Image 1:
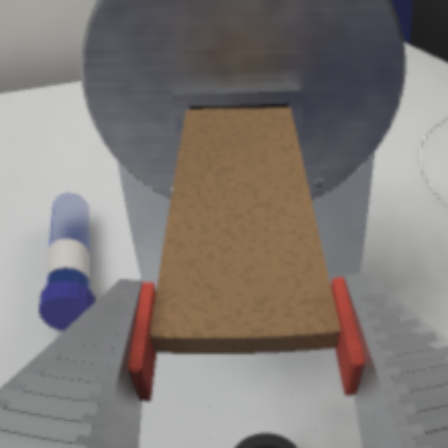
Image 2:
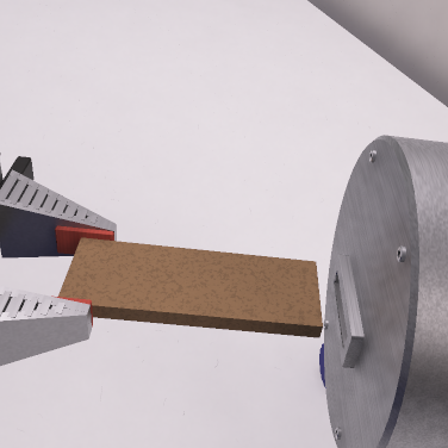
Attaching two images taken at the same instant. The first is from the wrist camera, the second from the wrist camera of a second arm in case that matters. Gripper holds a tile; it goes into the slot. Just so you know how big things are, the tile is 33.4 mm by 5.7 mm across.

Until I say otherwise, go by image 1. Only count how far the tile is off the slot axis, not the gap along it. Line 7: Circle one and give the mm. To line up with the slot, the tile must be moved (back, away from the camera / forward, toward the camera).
Back, away from the camera, 3.8 mm
